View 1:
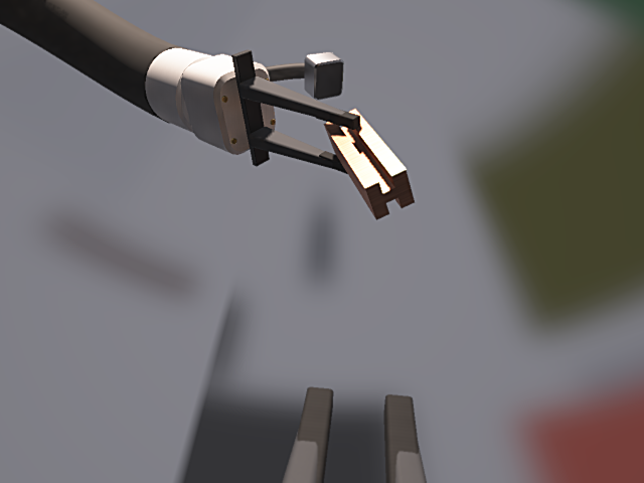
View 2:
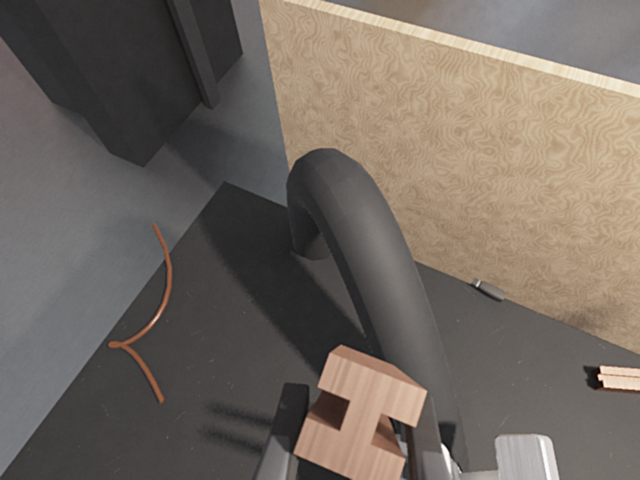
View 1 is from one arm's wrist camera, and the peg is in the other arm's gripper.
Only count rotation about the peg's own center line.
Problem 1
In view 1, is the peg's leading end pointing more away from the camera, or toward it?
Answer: Toward
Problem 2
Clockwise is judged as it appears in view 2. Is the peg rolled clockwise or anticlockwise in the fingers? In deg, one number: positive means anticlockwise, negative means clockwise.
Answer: -16
